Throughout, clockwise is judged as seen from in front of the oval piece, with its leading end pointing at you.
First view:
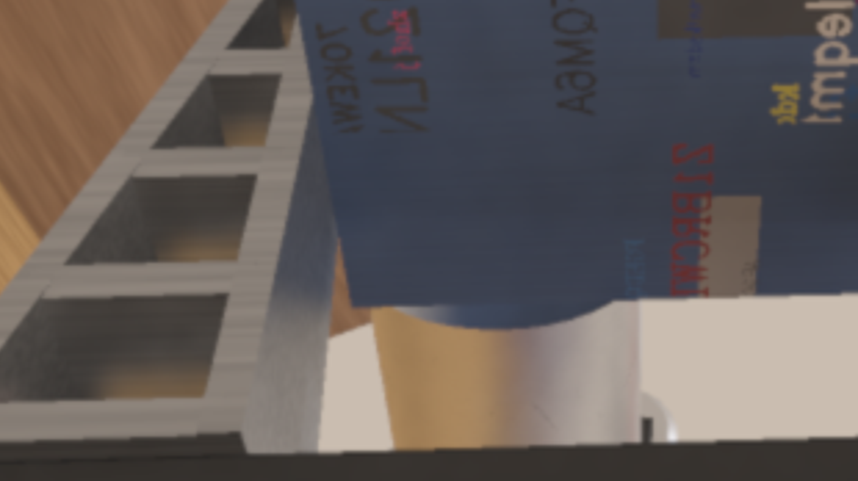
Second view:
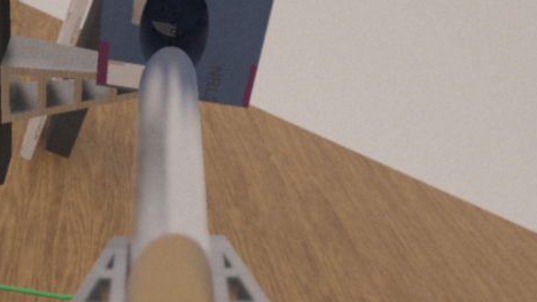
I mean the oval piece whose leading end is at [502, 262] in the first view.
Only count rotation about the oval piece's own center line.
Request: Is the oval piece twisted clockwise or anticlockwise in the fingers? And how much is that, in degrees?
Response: 7 deg anticlockwise

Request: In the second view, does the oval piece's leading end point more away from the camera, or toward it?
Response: Away

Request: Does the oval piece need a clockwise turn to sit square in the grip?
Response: Yes
